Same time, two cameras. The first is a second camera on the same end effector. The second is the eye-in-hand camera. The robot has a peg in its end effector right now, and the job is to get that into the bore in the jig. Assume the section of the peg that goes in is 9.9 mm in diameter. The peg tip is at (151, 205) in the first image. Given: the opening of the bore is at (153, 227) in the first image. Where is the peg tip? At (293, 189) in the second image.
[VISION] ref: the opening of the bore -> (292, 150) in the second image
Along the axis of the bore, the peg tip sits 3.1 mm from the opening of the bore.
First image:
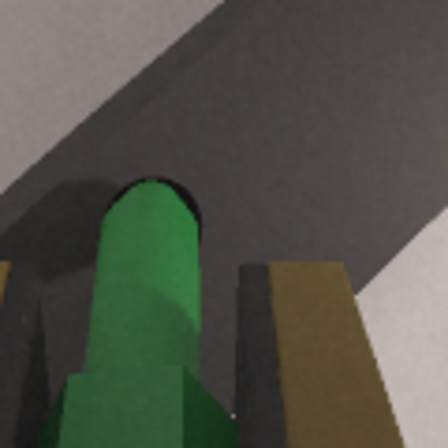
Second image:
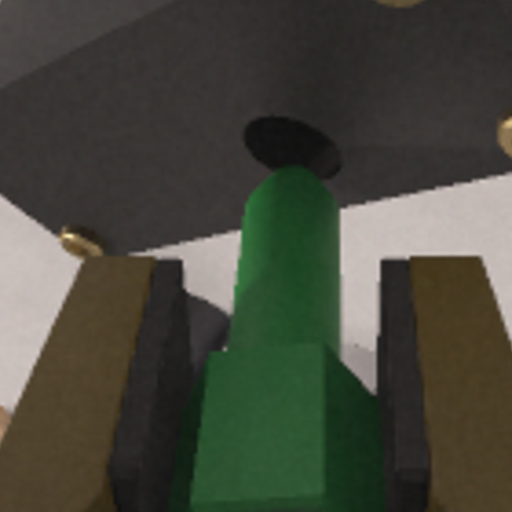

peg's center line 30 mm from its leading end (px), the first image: (141, 386)
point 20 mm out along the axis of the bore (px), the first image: (211, 243)
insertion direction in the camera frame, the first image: [-0.29, -0.13, 0.95]
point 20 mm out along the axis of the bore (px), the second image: (229, 308)
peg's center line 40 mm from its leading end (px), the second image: (279, 446)
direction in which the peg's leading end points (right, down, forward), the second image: [0.00, -0.58, 0.82]
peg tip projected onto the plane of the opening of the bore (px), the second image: (302, 166)
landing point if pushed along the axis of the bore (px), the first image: (143, 203)

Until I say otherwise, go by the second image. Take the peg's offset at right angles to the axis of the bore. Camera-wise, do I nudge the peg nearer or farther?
nearer

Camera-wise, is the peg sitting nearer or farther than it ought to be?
farther

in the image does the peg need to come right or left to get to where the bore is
left

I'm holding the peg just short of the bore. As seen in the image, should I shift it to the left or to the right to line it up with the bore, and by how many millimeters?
To the left, 1.7 mm

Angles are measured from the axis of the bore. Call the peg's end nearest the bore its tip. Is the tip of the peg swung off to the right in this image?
No.

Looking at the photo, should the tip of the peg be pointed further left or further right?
It should be pointed further right.

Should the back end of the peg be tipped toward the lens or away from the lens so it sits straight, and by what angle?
Away from the lens, 31°
